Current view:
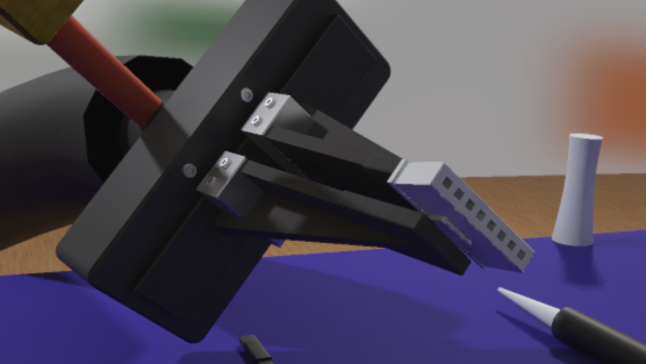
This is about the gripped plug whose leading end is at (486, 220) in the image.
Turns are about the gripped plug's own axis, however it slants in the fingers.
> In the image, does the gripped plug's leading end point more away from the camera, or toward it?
Toward
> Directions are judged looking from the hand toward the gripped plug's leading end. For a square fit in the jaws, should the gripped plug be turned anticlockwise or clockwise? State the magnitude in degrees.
0.0°
